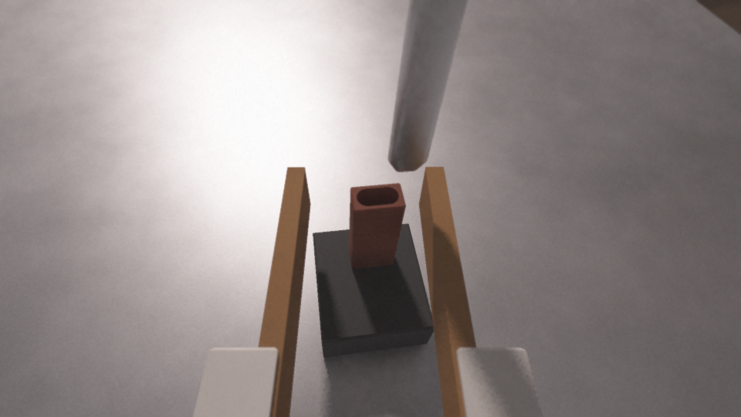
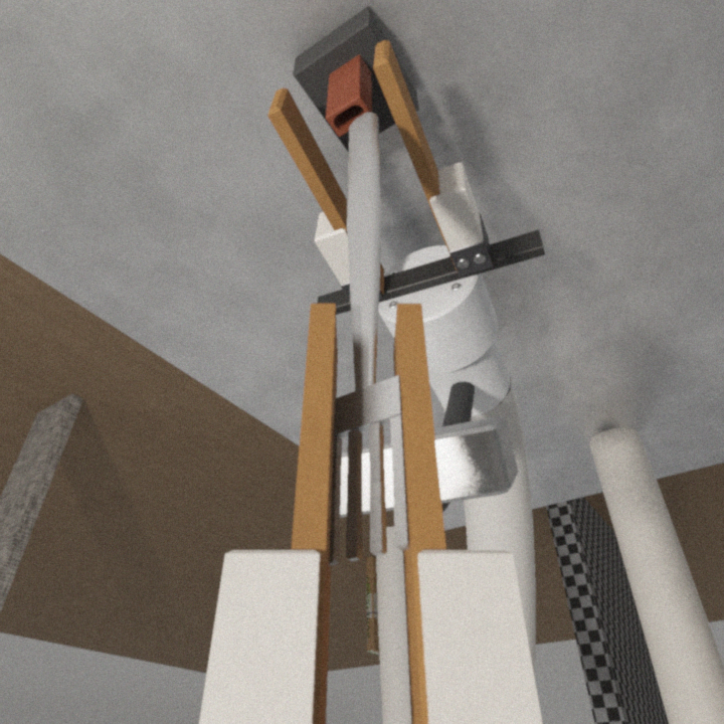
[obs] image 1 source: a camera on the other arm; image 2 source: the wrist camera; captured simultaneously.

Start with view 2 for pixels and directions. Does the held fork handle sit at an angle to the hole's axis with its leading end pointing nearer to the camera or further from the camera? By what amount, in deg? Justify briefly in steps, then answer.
Leading end at (363, 118)
50 mm back along its center line: (364, 198)
If it were straight, that would be at (364, 198)
The difference has a component of 0.0 px further from the camera
At about 2.7 px/mm, that's 0.0 / 2.7 = 0.0 mm
Its back end leans asin(0.0 / 50) = 0° that way
Final answer: 0°

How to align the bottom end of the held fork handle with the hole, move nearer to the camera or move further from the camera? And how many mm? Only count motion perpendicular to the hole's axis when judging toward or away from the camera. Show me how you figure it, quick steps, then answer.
View 2: leading end at (363, 118), hole at (348, 117)
View 1: leading end at (405, 167), hole at (377, 196)
Let g be the gap along the axis, d the offset away from view 2's camera, and s the offset to the right in view 2
s ≈ 5.7 mm
In view 2 it looks 0.1 mm out along the axis: 0.46 g + 0.89 d - 0.02 s = 0.1
In view 1 it looks 9.2 mm out along the axis: 0.61 g - 0.75 d - 0.25 s = 9.2
Solving: g = 10.8 mm, d = -5.4 mm
Final answer: Further, 5.4 mm

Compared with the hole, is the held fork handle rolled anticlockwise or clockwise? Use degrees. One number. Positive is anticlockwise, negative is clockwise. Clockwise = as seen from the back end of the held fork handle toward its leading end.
-1

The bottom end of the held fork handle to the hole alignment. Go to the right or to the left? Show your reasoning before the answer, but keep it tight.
Leading end at (363, 118), hole at (348, 117)
Gap along the axis ≈ 10.8 mm
Pushed straight in, it lands at (363, 104)
Its miss has a component of 14.6 px to the right
Scale that way ≈ 2.56 px/mm
Offset = 14.6 / 2.56 = 5.7 mm
Final answer: Left

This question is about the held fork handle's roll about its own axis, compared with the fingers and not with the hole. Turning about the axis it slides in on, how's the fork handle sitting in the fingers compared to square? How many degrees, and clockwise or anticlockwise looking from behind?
32 degrees anticlockwise
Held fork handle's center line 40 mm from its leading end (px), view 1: (430, 41)
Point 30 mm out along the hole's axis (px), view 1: (386, 123)
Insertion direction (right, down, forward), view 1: [-0.04, 0.59, 0.81]
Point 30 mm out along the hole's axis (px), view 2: (347, 159)
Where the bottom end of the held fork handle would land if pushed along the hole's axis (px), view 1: (401, 190)
